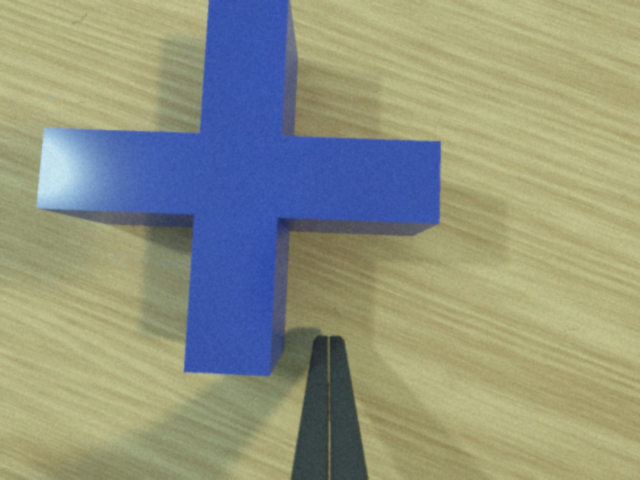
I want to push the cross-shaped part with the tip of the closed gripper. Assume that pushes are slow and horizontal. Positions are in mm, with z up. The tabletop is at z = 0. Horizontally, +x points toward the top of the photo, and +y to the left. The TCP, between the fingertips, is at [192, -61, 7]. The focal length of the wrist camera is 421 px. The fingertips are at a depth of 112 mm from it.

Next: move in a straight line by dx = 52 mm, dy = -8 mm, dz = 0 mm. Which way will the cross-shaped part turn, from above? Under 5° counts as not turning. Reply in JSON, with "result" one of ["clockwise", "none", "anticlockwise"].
{"result": "anticlockwise"}

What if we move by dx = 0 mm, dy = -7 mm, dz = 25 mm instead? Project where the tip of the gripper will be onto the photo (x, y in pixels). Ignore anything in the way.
[361, 360]
